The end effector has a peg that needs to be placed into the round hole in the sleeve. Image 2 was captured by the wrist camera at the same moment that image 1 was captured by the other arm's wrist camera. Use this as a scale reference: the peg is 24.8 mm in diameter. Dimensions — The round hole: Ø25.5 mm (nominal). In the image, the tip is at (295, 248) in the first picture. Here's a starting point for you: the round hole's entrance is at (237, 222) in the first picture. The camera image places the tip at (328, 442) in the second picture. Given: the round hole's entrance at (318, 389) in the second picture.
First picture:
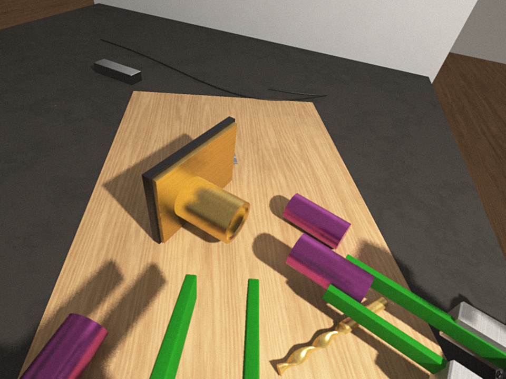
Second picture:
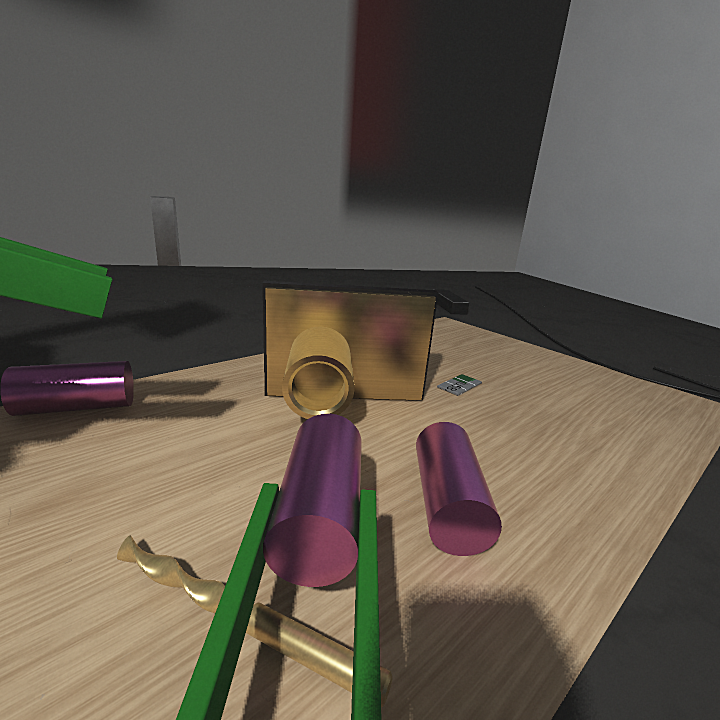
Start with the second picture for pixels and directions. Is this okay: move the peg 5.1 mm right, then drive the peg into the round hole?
No. That move goes the wrong way. Tilt the peg's tail end 5.0° right, pivoting on its tip. Move the peg 5.1 mm left. Then push it straight in.
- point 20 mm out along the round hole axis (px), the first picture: (261, 235)
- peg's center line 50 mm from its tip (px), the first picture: (361, 290)
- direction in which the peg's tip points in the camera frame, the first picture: [-0.80, -0.47, 0.36]
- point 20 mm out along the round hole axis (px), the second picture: (317, 409)
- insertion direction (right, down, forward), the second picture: [-0.07, -0.38, 0.92]
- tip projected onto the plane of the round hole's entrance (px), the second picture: (329, 389)
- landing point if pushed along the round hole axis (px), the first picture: (241, 219)
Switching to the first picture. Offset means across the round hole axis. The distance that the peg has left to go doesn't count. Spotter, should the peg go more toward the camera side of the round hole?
Yes
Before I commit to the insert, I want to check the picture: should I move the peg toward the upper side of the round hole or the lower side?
Move it toward the lower side in the picture.
